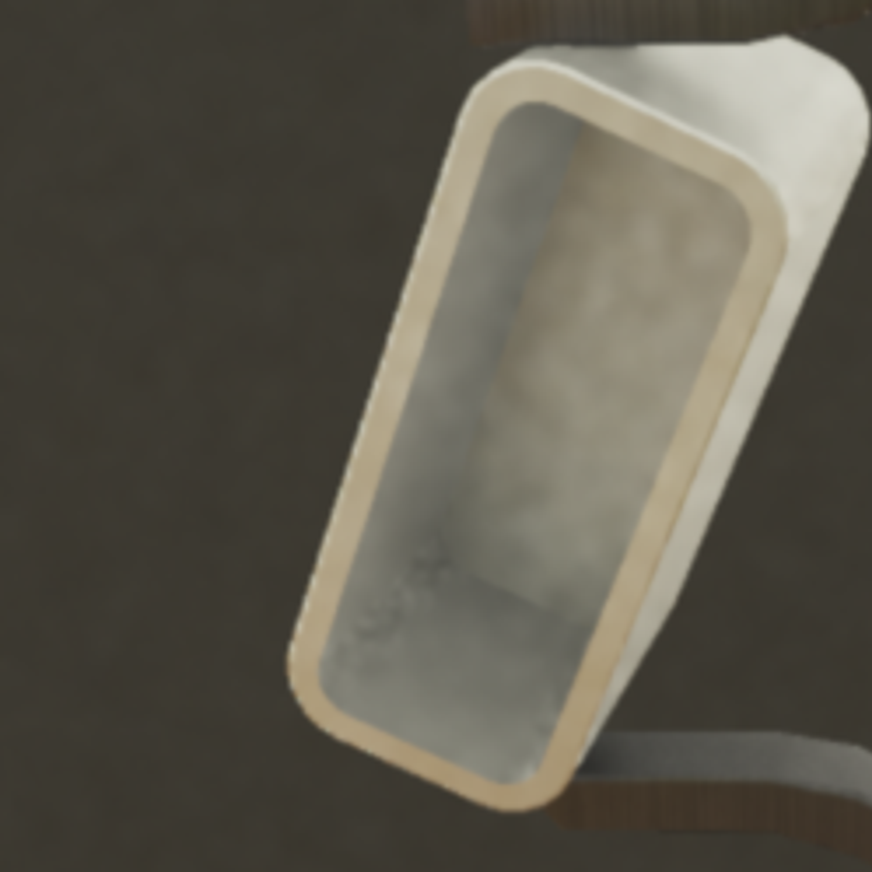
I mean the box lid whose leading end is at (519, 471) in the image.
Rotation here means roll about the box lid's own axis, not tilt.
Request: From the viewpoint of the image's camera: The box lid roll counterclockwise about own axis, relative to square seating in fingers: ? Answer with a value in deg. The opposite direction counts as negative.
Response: -24
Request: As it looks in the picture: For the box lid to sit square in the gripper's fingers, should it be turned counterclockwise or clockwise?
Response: Counterclockwise
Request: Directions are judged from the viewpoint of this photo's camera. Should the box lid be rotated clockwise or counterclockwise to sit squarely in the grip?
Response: Counterclockwise
